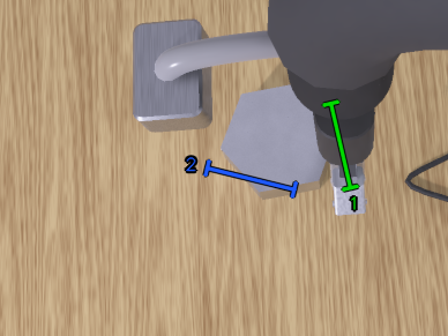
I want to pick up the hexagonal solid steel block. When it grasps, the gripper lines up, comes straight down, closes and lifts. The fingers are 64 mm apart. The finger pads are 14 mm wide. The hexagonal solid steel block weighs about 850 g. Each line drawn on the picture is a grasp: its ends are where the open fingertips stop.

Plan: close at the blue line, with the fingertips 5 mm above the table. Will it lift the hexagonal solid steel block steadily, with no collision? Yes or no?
No
